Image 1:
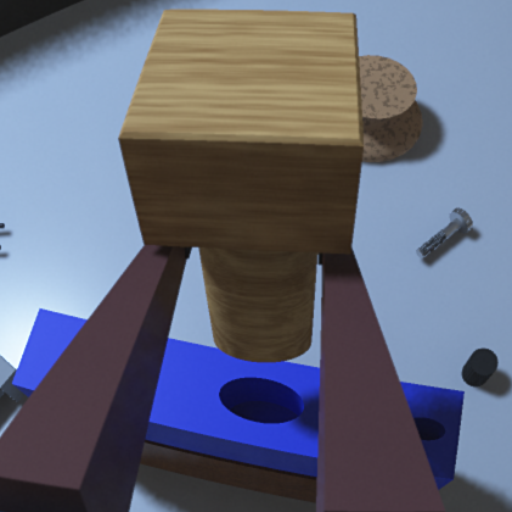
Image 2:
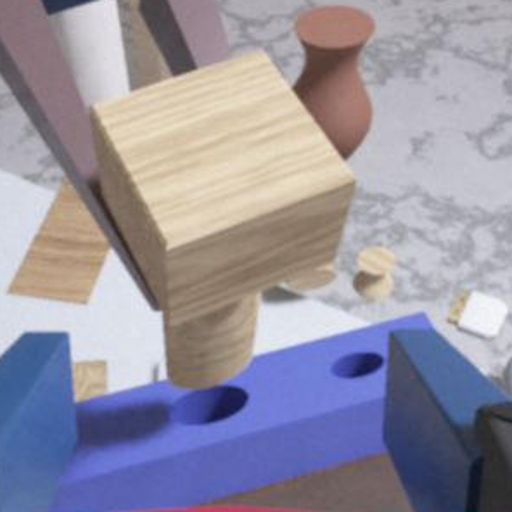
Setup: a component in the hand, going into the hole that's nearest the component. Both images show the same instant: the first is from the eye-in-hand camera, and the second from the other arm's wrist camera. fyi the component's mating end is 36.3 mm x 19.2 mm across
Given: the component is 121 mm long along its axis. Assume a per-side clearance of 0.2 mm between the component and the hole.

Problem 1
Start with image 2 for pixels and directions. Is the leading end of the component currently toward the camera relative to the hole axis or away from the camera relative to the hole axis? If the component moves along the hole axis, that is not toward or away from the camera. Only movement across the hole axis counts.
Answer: Toward

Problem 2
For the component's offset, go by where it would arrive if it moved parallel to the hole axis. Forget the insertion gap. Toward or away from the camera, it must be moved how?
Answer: Away from the camera

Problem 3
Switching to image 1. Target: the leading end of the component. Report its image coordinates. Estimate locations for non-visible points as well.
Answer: (262, 339)

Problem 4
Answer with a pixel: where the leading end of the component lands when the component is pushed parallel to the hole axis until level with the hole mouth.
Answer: (267, 376)

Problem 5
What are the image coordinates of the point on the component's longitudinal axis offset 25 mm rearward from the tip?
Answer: (260, 302)

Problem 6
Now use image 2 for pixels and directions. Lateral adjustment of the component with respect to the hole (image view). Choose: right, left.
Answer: Left

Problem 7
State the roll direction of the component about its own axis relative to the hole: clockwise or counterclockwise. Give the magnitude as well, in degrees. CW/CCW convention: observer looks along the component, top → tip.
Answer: 9° counterclockwise

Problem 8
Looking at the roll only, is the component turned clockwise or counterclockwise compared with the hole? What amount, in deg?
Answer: 9° counterclockwise

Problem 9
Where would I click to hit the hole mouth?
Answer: (208, 404)

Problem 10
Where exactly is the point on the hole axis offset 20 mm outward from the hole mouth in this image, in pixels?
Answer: (206, 378)

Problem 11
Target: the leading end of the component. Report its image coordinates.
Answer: (210, 362)

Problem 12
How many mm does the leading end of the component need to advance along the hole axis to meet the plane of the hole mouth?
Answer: 44.8 mm

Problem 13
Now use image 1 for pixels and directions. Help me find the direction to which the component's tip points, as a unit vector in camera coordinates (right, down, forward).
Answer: [0.01, 0.67, 0.74]

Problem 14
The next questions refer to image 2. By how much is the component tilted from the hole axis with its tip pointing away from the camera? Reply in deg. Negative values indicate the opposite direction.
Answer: 10

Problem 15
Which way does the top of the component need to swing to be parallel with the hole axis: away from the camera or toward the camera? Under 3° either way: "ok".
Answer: Away

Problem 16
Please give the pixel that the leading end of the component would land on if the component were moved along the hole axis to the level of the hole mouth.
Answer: (214, 425)

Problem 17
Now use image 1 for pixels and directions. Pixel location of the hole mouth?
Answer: (261, 400)

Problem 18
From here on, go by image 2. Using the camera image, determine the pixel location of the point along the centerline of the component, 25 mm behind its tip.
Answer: (211, 330)
